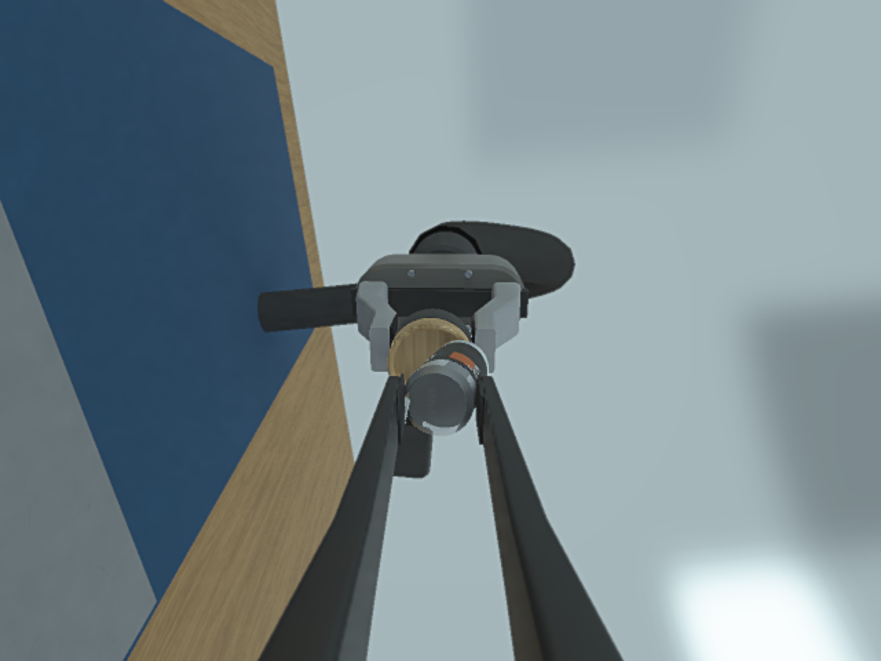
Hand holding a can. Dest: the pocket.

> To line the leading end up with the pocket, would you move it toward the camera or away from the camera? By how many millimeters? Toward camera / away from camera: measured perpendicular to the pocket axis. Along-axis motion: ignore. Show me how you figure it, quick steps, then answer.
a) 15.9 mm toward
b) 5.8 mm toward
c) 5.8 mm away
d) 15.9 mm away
Leading end at (461, 366), pocket at (430, 365)
Gap along the axis ≈ 12.3 mm
Pushed straight in, it lands at (461, 354)
Its miss has a component of 13.3 px toward the camera
Scale that way ≈ 2.29 px/mm
Offset = 13.3 / 2.29 = 5.8 mm
Answer: c

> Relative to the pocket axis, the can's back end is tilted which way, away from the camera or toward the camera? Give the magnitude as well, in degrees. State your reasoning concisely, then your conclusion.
Leading end at (461, 366)
30 mm back along its center line: (446, 387)
If it were straight, that would be at (461, 403)
The difference has a component of 13.4 px toward the camera
At about 2.84 px/mm, that's 13.4 / 2.84 = 4.7 mm
Its back end leans asin(4.7 / 30) = 9° that way, so its leading end points away from the camera
Answer: Toward, 9 degrees

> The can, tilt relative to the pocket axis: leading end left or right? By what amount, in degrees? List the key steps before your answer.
Leading end at (461, 366)
30 mm back along its center line: (446, 387)
If it were straight, that would be at (461, 403)
The difference has a component of 15.8 px left
At about 3.14 px/mm, that's 15.8 / 3.14 = 5.0 mm
Its back end leans asin(5.0 / 30) = 10° that way, so its leading end points right
Answer: Right, 10 degrees
